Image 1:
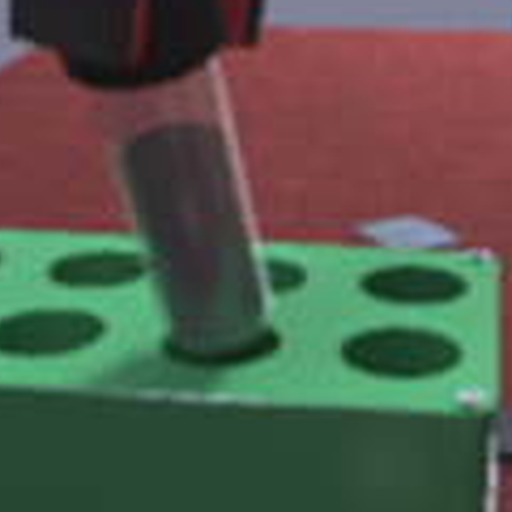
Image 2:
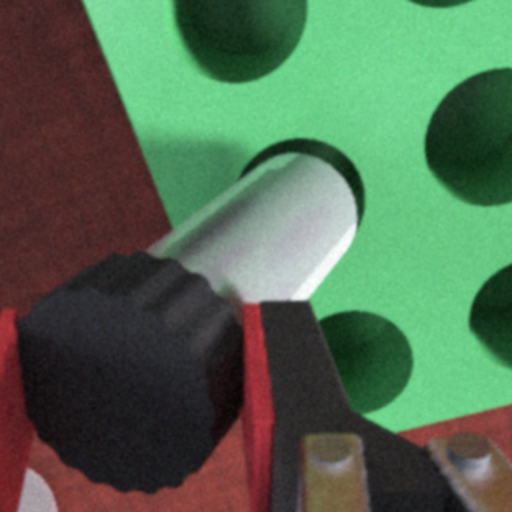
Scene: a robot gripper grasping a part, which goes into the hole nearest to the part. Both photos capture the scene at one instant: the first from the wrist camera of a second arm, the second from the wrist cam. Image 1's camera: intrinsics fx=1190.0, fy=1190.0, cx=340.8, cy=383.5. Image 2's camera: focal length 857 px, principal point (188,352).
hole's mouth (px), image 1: (219,341)
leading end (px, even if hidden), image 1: (218,317)
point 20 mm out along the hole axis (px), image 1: (216,262)
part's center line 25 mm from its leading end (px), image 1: (195,232)
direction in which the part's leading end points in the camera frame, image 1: [0.14, 0.72, 0.68]
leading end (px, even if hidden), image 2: (298,212)
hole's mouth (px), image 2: (298,203)
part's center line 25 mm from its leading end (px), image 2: (257,251)
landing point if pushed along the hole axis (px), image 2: (298,203)
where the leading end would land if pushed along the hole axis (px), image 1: (219,341)

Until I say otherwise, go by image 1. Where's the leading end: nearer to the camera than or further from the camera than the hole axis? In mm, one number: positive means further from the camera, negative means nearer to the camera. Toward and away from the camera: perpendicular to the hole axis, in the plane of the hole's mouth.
0

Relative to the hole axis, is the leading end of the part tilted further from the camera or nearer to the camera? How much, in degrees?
further, 16°

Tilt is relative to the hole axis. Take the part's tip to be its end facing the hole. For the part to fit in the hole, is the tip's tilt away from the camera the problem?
Yes
